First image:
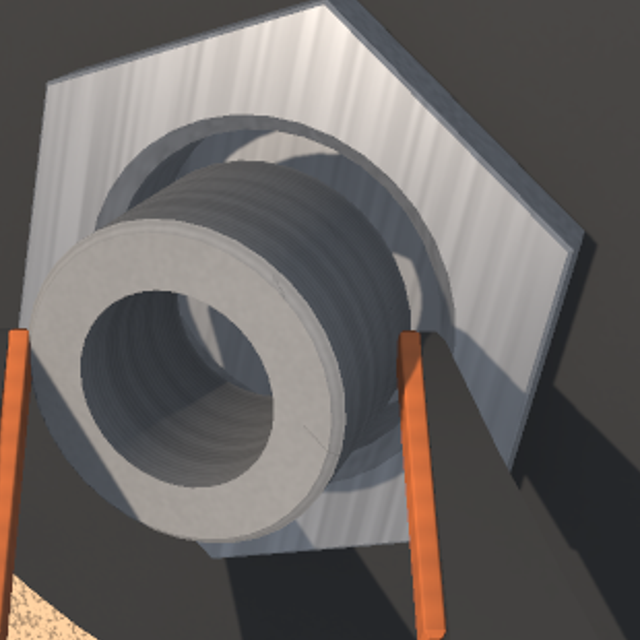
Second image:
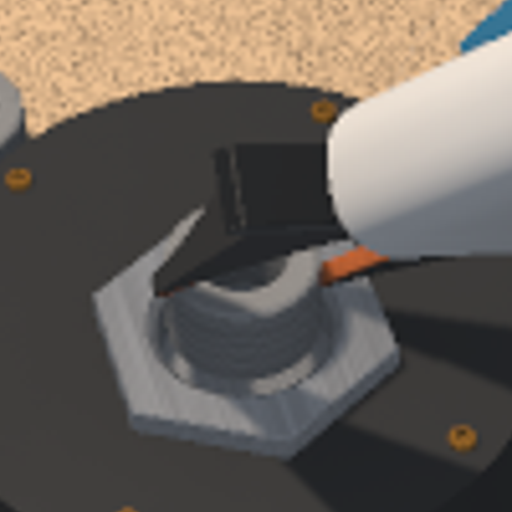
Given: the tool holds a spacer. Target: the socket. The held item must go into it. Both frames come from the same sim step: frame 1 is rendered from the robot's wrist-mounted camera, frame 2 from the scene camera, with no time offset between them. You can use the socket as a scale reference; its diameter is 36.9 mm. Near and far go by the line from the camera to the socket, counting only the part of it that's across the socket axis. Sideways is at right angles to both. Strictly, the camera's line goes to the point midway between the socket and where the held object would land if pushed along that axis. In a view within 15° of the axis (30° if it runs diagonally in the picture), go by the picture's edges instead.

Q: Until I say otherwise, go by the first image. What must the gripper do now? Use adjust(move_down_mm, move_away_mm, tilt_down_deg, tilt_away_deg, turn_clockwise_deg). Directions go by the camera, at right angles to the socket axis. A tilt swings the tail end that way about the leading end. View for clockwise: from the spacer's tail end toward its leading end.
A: adjust(-0.1, -0.1, 0, 0, 0)
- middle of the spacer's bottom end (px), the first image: (261, 310)
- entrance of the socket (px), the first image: (262, 308)
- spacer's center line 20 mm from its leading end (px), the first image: (176, 389)
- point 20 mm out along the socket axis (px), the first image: (177, 386)
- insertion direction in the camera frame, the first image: [0.39, -0.33, 0.86]
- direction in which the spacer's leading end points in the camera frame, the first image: [0.39, -0.33, 0.86]
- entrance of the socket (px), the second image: (244, 320)
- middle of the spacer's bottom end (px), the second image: (244, 320)
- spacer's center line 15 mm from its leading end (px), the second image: (242, 273)
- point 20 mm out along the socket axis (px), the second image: (241, 256)
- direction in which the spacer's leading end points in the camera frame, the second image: [0.00, 0.70, 0.72]
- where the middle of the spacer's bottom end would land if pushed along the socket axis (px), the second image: (244, 321)
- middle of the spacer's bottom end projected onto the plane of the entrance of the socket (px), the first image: (262, 309)
